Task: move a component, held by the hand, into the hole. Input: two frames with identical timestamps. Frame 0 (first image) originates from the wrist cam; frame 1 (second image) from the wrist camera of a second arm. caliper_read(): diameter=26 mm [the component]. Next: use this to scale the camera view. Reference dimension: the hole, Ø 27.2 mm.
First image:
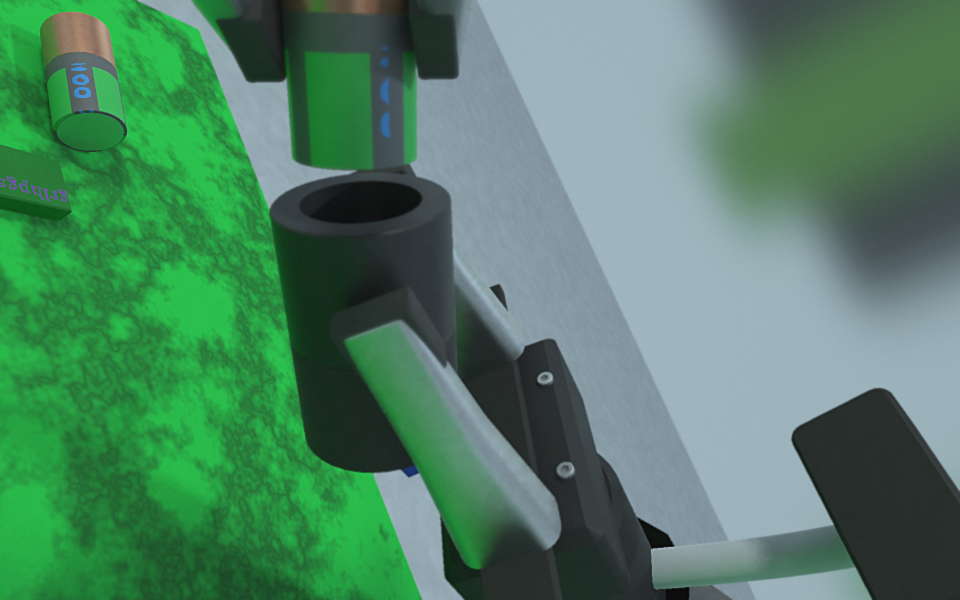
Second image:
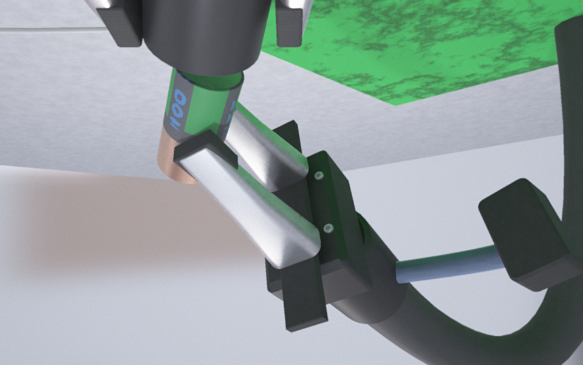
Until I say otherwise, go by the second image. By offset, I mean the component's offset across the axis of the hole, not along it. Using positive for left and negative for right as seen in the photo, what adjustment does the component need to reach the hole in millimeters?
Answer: +3.5 mm

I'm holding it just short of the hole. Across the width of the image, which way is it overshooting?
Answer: To the right.

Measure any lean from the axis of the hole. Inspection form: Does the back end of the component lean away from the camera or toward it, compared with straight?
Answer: The back end leans 2.8° toward the camera.

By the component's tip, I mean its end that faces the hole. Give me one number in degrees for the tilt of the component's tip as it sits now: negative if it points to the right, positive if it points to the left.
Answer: -5.4°

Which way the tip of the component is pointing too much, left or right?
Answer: It points too much to the right.
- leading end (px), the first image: [355, 157]
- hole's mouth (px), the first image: [361, 200]
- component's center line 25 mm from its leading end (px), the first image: [350, 31]
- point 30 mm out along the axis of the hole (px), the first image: [347, 60]
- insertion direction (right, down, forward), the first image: [0.02, 0.88, 0.47]
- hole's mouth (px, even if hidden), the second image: [203, 40]
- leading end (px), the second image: [210, 68]
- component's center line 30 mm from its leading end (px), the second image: [195, 128]
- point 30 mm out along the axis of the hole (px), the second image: [195, 106]
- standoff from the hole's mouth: 0.0109 m
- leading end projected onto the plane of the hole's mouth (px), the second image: [213, 42]
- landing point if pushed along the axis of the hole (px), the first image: [360, 206]
